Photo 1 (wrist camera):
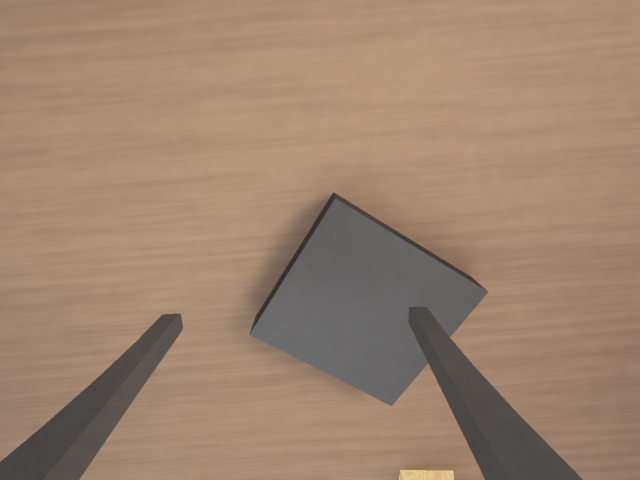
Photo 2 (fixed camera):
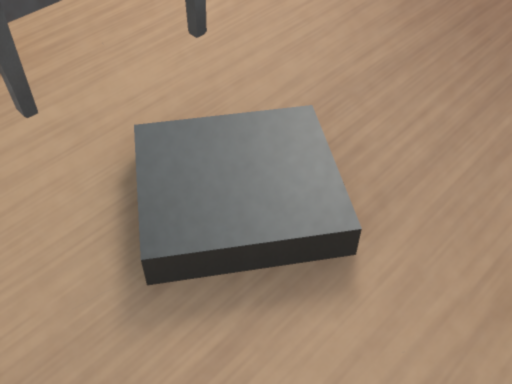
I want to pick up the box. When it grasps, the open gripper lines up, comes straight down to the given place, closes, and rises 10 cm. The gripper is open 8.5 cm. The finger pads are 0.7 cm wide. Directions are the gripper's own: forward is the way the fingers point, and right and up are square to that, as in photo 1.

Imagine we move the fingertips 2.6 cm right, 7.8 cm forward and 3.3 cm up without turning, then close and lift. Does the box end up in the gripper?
No.

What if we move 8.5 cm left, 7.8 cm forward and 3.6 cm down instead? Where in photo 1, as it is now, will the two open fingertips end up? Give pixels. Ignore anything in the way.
(107, 307) and (239, 303)

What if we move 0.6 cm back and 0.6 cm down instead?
(177, 345) and (412, 338)

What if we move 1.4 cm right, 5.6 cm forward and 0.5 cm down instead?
(251, 272) and (405, 268)

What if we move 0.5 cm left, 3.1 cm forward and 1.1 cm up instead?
(193, 263) and (379, 258)

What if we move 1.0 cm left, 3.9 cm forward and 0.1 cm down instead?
(193, 280) and (365, 275)

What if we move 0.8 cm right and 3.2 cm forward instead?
(227, 282) and (407, 277)

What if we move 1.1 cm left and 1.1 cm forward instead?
(166, 306) and (374, 300)
